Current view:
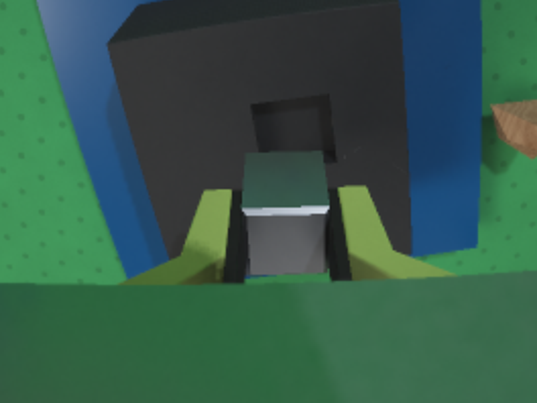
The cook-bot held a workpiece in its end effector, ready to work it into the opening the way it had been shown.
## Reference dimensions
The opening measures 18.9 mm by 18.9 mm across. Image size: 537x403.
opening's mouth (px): [294, 134]
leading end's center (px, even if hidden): [284, 181]
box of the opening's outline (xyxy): [249, 93, 337, 172]
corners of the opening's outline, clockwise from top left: [249, 104], [329, 93], [337, 162], [262, 172]
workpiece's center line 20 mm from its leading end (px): [286, 239]
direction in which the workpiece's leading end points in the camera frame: [-0.06, -0.53, 0.85]
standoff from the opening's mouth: 21.2 mm
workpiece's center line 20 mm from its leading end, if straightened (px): [286, 238]
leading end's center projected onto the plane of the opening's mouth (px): [283, 136]
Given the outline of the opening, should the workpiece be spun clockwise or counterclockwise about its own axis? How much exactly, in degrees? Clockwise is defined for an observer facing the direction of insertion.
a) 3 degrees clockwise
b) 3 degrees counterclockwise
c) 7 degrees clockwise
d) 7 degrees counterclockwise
d
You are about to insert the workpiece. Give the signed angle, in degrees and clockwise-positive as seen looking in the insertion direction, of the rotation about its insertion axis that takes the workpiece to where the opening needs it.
-7°
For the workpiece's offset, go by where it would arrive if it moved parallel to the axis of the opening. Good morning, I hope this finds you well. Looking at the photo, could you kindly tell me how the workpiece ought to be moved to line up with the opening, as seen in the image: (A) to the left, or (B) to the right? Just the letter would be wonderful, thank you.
B
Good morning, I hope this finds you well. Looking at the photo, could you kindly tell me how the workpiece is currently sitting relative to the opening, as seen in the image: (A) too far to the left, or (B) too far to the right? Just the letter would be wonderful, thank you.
A
